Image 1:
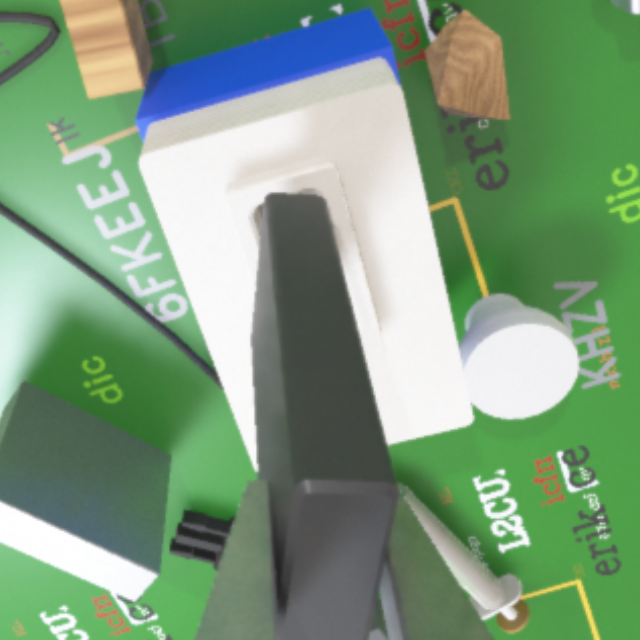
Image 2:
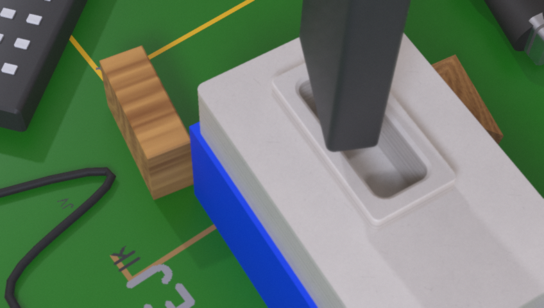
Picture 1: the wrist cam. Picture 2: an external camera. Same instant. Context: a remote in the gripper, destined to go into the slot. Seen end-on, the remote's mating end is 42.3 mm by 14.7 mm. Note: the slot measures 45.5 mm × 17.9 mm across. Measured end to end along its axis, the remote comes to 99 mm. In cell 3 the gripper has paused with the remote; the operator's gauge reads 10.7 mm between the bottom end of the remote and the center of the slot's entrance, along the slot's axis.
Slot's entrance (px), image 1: (307, 276)
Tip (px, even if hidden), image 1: (286, 271)
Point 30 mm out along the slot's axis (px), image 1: (316, 340)
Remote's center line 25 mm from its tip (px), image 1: (294, 326)
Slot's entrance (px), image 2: (362, 127)
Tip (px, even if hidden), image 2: (337, 89)
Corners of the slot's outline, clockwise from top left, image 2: (294, 84), (344, 60), (433, 171), (380, 200)
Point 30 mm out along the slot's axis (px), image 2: (372, 65)
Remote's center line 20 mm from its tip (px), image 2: (344, 45)
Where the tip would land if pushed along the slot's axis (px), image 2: (334, 110)
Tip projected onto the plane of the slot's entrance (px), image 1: (284, 250)
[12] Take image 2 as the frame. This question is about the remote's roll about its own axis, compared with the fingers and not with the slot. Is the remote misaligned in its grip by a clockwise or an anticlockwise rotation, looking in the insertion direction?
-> Clockwise
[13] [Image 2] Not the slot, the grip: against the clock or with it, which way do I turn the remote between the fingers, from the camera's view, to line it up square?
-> against
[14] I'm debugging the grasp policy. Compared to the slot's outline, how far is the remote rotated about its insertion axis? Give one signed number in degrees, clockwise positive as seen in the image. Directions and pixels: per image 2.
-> 21°
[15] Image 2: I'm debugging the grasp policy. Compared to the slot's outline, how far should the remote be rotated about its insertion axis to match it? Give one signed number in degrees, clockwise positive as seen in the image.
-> -21°
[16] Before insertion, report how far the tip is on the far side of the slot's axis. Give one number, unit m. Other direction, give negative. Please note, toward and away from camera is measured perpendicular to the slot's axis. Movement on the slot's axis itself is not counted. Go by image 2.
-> 0.0042
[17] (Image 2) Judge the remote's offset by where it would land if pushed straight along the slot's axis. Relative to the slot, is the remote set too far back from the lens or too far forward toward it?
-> Too far back from the lens, 4.2 mm.
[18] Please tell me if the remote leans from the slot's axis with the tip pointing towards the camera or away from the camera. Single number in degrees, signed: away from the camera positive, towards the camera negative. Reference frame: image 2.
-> -1
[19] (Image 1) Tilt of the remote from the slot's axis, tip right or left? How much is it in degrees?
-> 1 deg left
